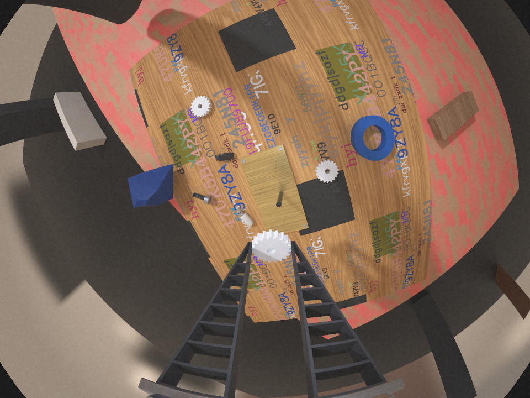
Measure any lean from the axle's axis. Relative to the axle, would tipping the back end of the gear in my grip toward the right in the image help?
No
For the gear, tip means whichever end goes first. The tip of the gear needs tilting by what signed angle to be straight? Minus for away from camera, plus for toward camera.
-13°
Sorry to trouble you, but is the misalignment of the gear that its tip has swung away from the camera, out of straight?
No
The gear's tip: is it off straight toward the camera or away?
Toward, by 13°.
